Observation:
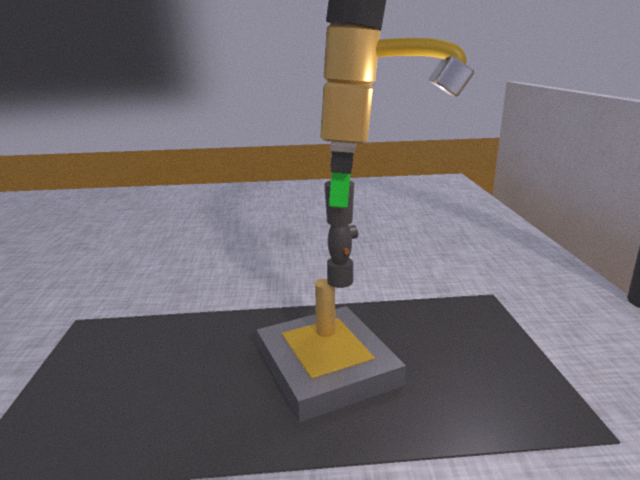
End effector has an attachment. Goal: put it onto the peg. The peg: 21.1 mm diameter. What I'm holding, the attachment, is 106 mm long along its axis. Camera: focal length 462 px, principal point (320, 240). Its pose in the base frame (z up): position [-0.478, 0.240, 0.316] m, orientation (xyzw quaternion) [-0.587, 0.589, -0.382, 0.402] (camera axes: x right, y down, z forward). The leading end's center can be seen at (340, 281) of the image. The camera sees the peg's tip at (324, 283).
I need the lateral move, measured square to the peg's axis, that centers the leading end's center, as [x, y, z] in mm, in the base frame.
[2.3, 16.1, 0.0]

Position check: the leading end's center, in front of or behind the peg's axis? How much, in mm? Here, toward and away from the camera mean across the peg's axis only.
Hard to tell from this view: somewhere between 7 mm in front and 3 mm behind. I'd look again from closer, or from another side.

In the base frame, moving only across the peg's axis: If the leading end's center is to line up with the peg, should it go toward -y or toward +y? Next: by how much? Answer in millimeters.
+y, 16 mm

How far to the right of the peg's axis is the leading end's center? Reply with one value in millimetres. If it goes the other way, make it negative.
16

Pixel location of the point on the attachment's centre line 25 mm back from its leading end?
(340, 260)

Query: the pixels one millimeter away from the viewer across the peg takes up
0.4

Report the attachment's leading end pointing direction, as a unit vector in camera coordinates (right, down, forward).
[0.02, 0.92, 0.38]

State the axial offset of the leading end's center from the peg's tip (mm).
2 mm

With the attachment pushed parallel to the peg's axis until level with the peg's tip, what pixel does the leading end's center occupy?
(340, 283)
